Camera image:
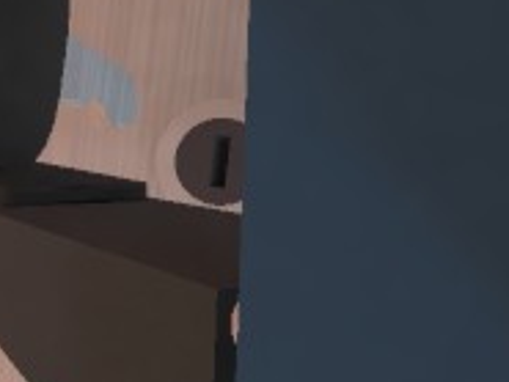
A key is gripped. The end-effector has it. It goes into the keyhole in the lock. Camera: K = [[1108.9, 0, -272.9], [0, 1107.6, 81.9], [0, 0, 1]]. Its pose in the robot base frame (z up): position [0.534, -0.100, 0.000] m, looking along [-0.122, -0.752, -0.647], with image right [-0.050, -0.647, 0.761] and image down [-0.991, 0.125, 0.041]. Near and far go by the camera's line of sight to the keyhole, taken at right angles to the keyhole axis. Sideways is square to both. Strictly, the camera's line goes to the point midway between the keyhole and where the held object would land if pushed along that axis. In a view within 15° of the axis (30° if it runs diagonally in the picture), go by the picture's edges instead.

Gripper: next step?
It's lined up and straight, so slide it straight in.

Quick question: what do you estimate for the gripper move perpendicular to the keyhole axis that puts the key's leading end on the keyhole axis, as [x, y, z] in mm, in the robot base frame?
[0.0, 0.0, 0.0]

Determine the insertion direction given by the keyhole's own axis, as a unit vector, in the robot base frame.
[-0.34, -0.94, 0.00]
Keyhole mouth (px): (220, 161)
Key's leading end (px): (129, 110)
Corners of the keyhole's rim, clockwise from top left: (215, 135), (230, 136), (225, 188), (209, 186)
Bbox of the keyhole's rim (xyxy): [209, 135, 230, 188]
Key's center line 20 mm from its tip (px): (68, 75)
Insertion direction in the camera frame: [0.63, 0.22, 0.75]
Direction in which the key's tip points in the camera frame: [0.63, 0.22, 0.75]
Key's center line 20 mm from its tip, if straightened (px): (69, 77)
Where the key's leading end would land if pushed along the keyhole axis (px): (220, 161)
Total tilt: 0°
